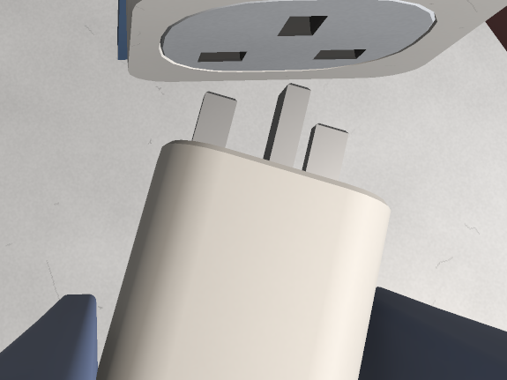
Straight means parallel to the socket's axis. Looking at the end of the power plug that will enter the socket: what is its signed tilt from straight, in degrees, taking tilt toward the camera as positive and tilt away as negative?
-5°
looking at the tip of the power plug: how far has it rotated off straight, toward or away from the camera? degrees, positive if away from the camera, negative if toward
+5°
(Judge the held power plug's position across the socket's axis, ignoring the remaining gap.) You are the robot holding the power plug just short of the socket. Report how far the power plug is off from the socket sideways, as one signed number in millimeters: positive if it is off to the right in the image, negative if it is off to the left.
-2.0 mm
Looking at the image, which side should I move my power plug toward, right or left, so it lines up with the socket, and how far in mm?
Right, 2.0 mm
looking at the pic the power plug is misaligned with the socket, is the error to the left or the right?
to the left
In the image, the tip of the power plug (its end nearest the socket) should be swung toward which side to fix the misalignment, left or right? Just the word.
left
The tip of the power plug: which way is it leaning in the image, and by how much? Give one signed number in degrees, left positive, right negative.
-17°
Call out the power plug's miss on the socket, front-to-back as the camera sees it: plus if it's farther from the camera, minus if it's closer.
+9.2 mm
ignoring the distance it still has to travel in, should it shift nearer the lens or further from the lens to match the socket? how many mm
nearer the lens, 9.2 mm
